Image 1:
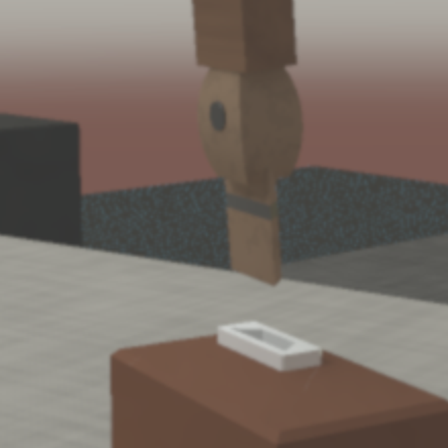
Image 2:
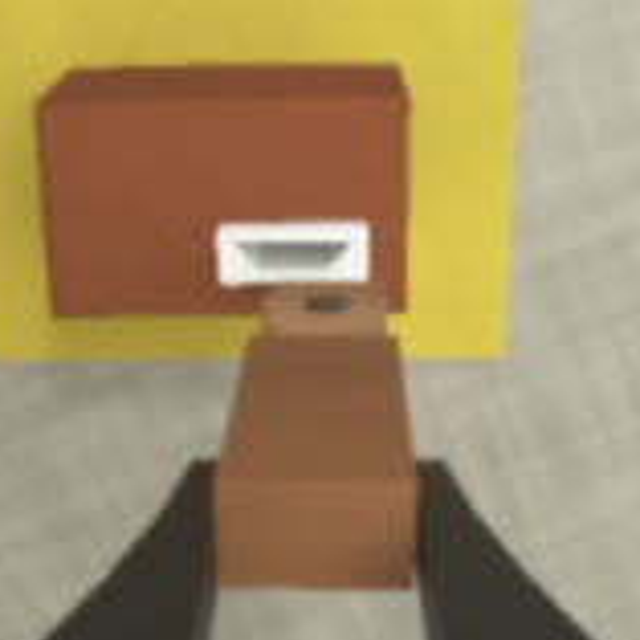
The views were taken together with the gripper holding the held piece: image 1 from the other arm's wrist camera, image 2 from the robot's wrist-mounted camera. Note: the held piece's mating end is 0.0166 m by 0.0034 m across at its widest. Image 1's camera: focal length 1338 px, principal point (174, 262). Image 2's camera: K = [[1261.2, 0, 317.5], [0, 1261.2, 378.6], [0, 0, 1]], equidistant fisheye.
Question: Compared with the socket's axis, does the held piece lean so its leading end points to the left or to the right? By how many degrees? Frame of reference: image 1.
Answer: 4° right

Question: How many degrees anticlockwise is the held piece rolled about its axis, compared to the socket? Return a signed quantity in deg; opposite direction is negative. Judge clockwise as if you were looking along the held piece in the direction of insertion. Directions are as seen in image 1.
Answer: 0

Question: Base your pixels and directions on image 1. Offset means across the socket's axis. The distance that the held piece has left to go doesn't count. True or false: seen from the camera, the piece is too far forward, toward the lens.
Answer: False

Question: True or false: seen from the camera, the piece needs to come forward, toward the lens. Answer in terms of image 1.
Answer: True

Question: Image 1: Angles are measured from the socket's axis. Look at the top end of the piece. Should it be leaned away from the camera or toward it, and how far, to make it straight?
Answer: Away from the camera, 4 degrees

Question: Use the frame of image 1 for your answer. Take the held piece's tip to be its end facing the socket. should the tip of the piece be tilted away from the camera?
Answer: no

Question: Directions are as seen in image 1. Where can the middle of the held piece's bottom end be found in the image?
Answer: (259, 276)

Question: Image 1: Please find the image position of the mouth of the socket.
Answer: (267, 337)

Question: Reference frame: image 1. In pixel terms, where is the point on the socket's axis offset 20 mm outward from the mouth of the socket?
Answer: (268, 239)

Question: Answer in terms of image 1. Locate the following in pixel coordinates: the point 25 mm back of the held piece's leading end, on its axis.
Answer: (251, 155)

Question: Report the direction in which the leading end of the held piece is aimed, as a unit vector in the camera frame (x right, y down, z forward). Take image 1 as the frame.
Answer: [0.08, 0.96, 0.27]

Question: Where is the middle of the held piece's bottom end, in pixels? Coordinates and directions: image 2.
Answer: (328, 288)

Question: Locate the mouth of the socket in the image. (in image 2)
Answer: (293, 255)

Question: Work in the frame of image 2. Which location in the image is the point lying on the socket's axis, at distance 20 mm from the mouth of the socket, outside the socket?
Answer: (291, 299)

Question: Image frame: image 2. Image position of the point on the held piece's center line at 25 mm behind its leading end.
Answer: (326, 335)

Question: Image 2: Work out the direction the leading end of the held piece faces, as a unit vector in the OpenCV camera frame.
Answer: [0.02, -0.33, 0.94]

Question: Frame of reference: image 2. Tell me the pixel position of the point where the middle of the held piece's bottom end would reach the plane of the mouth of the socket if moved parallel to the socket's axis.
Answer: (327, 264)

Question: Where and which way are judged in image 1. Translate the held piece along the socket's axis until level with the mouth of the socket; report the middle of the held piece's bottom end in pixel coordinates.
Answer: (259, 330)

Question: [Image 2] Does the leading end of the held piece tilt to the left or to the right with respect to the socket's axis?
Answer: right

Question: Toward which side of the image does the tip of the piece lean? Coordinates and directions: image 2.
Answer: Right
